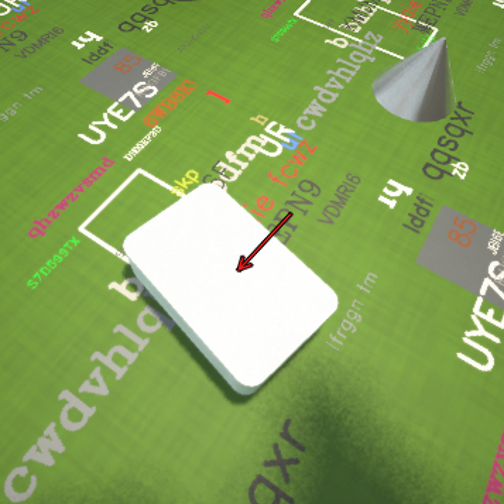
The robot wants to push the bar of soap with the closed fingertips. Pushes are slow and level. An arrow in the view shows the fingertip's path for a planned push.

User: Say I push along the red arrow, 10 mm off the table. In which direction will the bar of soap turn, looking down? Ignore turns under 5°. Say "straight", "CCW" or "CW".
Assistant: straight
